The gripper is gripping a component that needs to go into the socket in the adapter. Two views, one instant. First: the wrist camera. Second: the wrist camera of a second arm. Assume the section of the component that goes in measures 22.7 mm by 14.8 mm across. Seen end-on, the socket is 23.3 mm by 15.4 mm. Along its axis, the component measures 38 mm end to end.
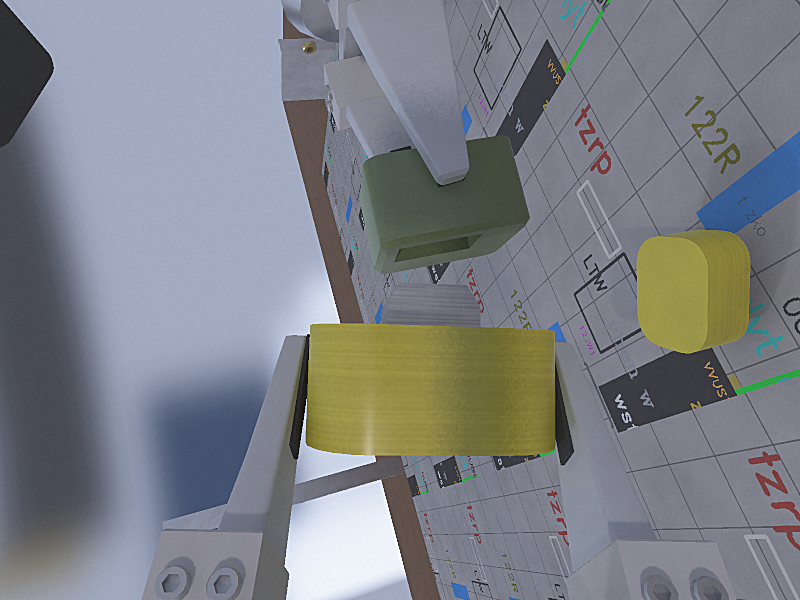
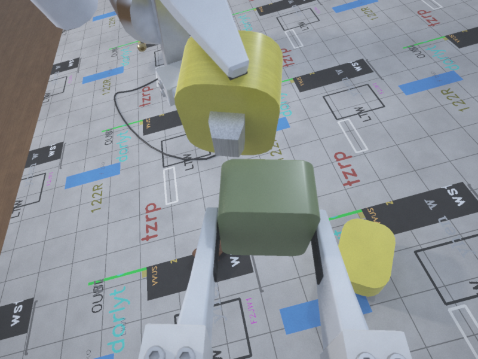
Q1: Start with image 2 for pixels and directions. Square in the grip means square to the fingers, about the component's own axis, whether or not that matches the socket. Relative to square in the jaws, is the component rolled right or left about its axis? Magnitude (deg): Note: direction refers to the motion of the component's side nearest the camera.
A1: Left, 6°
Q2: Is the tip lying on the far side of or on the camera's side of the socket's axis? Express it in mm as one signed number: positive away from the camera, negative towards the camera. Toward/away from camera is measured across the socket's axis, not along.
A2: -6.6
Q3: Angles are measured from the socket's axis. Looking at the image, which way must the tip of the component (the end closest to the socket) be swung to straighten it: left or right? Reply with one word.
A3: right
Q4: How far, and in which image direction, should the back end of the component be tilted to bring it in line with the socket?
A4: 4° to the left
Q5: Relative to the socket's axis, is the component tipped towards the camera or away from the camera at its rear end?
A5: Towards
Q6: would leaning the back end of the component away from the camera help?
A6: yes
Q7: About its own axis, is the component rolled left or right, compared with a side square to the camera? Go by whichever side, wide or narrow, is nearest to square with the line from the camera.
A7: Left
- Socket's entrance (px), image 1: (436, 248)
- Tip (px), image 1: (429, 286)
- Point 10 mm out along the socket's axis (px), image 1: (444, 282)
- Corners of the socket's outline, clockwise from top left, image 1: (399, 248), (483, 233), (469, 248), (393, 262)
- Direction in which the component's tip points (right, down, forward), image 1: [0.03, -0.99, 0.10]
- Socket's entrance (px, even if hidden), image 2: (252, 180)
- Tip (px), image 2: (226, 148)
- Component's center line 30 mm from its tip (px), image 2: (233, 91)
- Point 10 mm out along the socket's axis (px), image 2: (252, 161)
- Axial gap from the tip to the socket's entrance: 12.0 mm
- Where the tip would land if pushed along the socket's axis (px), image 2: (224, 170)
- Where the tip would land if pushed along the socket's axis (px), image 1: (419, 241)
